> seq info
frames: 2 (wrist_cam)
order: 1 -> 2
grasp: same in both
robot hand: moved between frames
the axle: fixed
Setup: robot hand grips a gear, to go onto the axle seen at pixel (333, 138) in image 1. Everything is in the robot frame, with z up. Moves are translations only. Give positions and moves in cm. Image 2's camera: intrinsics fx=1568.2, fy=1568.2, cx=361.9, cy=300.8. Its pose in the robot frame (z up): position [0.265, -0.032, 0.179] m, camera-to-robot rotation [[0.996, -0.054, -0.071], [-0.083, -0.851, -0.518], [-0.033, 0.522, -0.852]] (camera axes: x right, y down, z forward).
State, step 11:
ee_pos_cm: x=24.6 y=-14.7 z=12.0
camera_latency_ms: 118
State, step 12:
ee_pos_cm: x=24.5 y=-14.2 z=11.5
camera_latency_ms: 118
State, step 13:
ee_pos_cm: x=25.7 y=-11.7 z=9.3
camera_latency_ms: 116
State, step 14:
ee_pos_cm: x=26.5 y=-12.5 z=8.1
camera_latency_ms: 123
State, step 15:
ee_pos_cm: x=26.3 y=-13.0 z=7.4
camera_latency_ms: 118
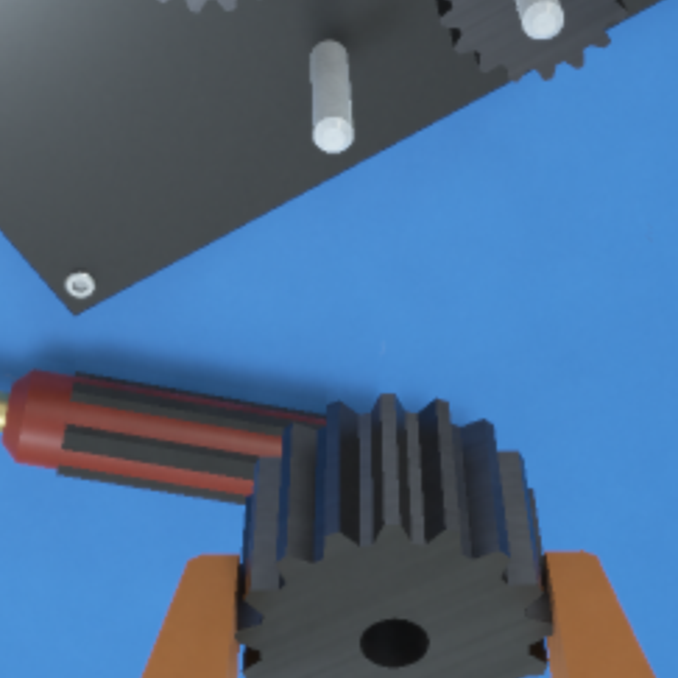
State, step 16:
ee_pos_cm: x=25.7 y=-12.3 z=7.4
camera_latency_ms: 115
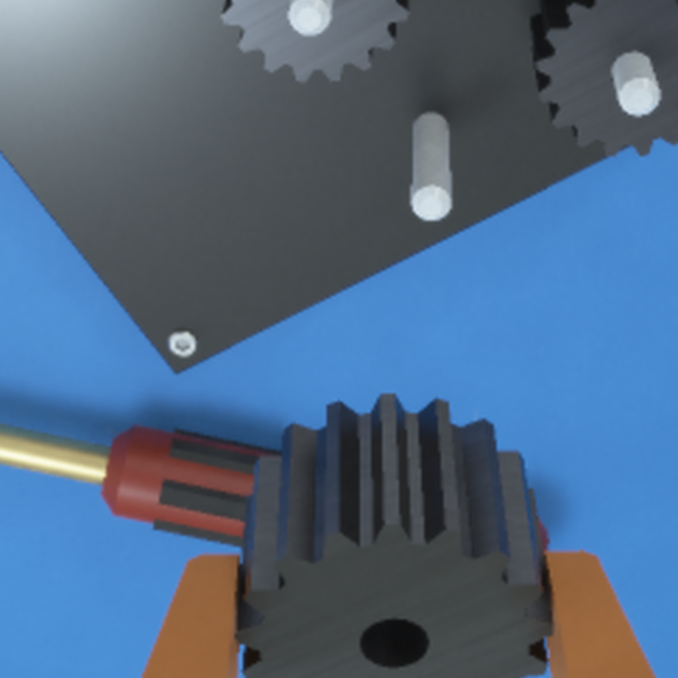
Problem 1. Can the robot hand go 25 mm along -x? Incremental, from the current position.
x=-2.5 y=0.0 z=0.0

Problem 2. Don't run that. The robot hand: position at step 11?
x=24.6 y=-14.7 z=12.0
